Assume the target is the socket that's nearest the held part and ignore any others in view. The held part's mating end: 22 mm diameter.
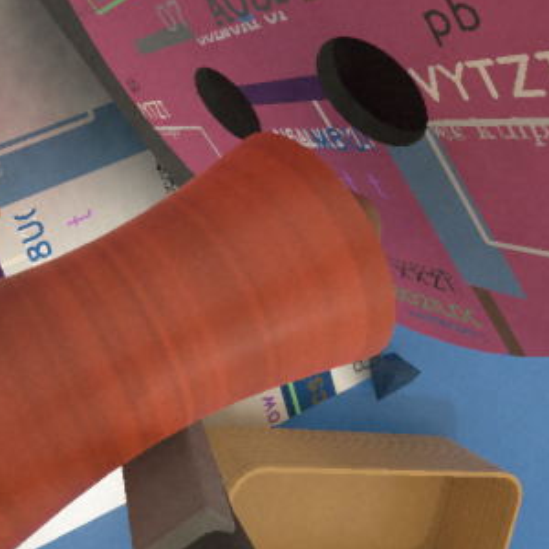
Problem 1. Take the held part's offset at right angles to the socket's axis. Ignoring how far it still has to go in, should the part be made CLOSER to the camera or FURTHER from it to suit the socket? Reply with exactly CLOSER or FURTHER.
CLOSER
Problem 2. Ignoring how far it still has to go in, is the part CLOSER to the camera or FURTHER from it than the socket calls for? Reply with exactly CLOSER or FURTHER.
FURTHER
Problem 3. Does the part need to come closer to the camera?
Yes.
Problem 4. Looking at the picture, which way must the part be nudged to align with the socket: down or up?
Up
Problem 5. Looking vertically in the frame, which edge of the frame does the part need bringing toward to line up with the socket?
The top edge
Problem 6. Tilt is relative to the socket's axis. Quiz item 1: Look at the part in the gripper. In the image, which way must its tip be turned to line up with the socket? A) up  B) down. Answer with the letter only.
A
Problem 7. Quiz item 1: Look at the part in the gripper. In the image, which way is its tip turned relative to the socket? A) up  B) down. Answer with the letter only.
B
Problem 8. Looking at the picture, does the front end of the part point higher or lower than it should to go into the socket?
lower
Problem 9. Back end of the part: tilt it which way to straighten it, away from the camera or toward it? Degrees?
Away from the camera, 9°
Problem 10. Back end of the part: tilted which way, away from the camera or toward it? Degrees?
Toward the camera, 9°
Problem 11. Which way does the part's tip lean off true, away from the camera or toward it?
Away
